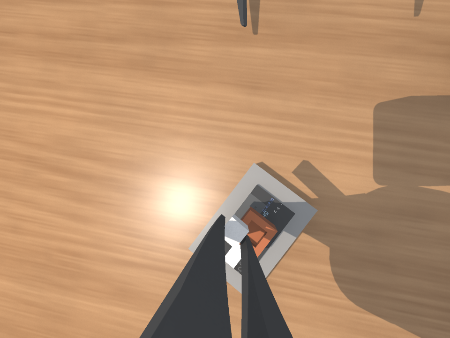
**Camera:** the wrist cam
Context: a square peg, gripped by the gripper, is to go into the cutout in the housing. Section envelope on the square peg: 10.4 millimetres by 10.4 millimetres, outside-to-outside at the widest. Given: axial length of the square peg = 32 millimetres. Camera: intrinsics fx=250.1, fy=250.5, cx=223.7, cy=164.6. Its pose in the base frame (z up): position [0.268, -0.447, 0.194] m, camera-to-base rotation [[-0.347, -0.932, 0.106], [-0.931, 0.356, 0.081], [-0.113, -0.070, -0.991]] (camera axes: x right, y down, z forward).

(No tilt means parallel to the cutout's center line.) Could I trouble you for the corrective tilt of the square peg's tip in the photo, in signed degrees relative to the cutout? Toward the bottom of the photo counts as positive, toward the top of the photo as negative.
-5°
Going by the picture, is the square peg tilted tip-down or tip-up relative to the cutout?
tip-down
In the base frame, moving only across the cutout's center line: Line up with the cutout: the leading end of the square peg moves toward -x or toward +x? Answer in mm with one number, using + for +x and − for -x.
-7.8
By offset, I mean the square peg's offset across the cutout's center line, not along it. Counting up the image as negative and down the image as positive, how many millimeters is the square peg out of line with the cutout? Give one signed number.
-4.3 mm
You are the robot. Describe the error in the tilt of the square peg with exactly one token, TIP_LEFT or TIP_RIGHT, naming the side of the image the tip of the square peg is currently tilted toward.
TIP_LEFT
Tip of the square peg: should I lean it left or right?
Right.
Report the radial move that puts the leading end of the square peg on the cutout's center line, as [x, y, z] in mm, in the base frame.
[-7.8, -8.6, 0.0]
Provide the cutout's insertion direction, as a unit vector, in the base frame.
[0.00, 0.00, -1.00]
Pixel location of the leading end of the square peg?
(235, 226)
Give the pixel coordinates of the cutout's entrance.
(253, 233)
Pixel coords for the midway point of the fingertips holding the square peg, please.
(232, 226)
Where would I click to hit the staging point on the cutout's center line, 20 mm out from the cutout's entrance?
(253, 241)
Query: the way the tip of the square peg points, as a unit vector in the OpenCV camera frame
[0.07, 0.15, 0.99]
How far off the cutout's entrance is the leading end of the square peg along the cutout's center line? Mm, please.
Can't tell exactly from nearly end-on: roughly 0 to 7 mm. A side view would settle it.
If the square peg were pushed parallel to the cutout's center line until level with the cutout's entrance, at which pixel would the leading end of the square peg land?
(235, 226)
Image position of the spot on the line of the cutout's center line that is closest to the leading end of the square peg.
(253, 234)
